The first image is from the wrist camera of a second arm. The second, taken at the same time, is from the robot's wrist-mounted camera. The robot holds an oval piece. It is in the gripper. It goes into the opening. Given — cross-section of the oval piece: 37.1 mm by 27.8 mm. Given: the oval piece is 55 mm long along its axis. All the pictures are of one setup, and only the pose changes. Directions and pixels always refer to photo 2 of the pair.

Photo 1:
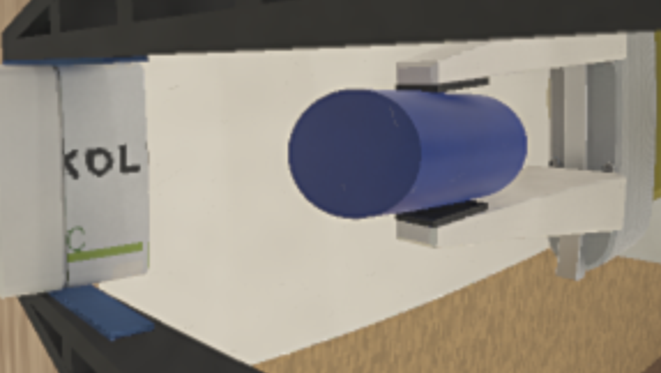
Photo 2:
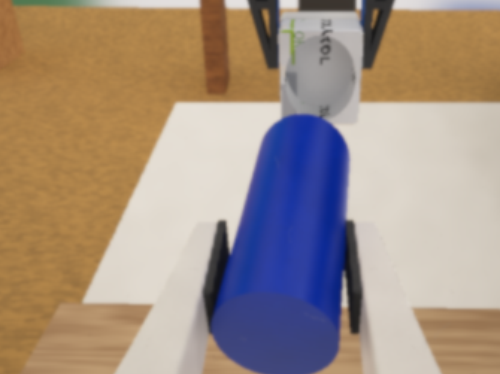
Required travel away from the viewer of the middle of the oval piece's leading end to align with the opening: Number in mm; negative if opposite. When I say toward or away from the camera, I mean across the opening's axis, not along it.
1.5

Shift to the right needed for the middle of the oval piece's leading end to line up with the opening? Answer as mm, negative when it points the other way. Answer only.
6.6

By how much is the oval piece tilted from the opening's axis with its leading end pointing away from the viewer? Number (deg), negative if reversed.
-9
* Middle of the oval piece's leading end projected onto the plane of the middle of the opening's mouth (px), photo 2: (304, 77)

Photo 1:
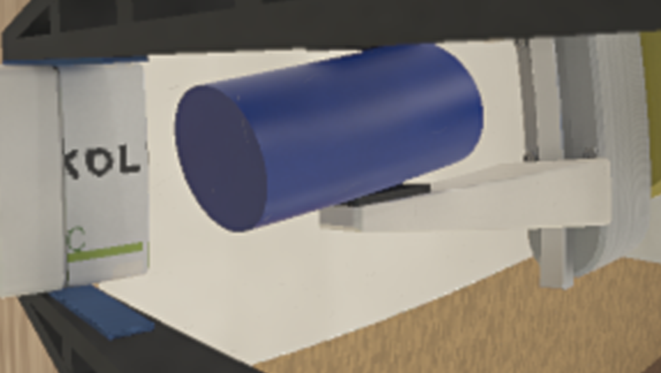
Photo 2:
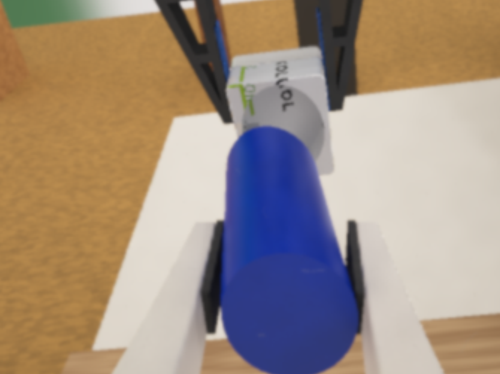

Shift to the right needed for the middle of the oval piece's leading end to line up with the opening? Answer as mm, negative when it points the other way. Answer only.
3.2

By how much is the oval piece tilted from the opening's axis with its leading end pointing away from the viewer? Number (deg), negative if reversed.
6
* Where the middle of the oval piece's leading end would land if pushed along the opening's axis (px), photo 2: (274, 133)

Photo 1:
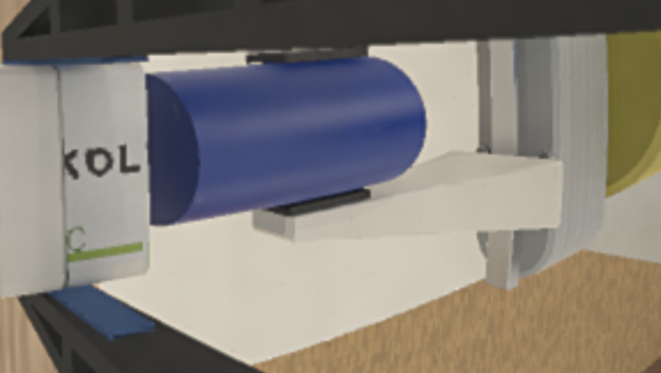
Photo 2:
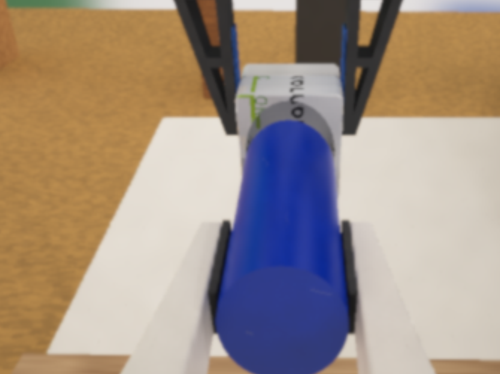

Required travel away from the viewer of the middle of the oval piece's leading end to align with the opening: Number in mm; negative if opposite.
0.0

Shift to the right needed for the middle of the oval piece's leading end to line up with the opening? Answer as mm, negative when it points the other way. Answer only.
0.0

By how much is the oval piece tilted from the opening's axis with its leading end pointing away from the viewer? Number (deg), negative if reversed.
0
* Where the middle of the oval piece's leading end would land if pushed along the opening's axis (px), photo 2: (290, 152)

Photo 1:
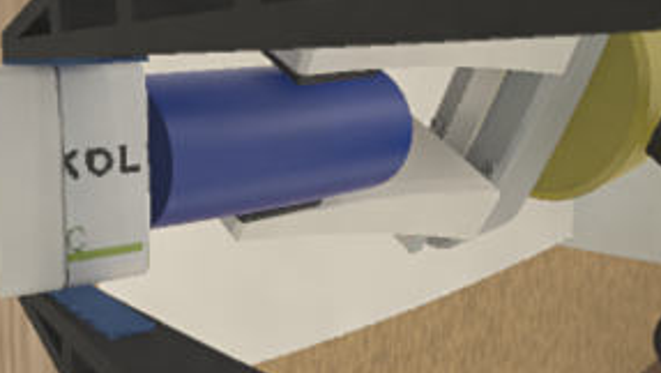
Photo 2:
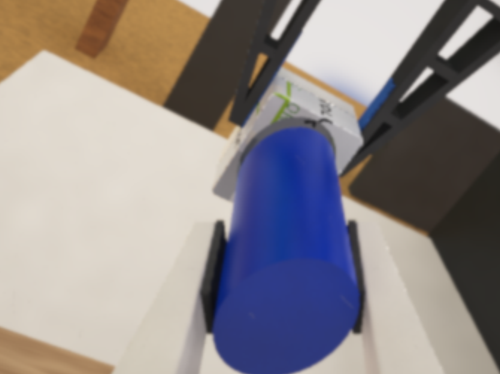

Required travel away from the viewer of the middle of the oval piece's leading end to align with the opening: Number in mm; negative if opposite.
0.1

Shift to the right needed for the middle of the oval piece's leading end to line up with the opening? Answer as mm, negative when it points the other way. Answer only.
0.1

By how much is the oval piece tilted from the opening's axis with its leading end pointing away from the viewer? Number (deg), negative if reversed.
1
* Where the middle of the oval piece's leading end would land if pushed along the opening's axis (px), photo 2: (285, 167)

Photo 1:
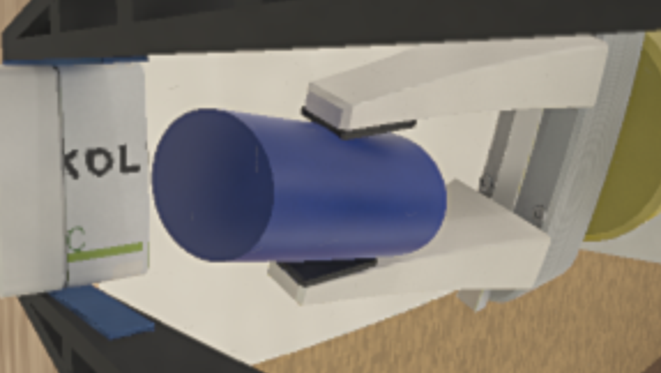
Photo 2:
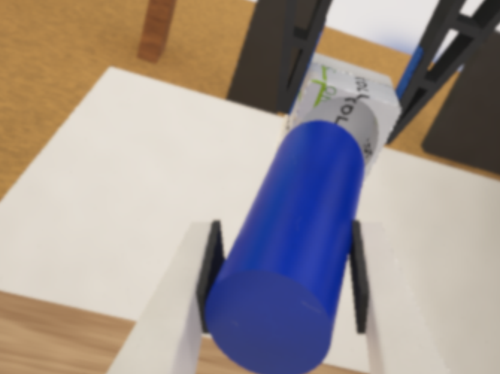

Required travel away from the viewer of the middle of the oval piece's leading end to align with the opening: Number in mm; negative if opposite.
5.1

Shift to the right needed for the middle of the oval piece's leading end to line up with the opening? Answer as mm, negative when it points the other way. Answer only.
5.8

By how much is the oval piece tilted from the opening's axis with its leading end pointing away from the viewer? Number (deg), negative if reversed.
-1
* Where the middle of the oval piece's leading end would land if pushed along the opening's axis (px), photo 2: (316, 133)

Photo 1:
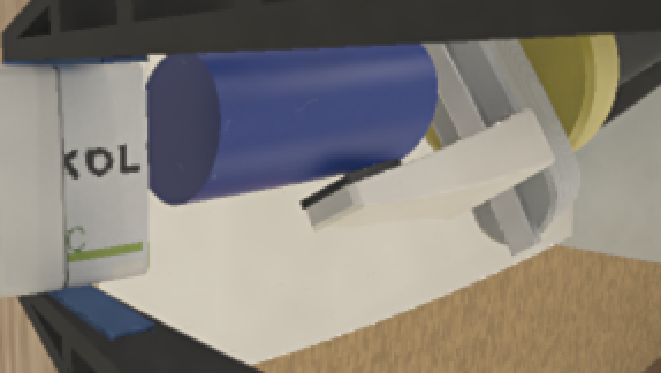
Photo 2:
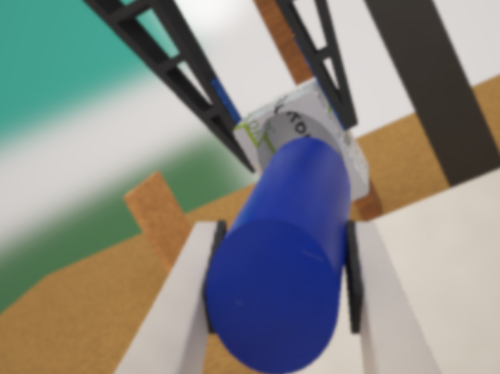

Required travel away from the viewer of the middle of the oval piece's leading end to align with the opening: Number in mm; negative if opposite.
-1.5

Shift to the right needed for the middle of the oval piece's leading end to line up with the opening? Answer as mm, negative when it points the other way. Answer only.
-4.8

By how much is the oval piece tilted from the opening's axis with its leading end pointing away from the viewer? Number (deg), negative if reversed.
2
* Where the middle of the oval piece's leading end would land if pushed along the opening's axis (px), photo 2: (313, 169)
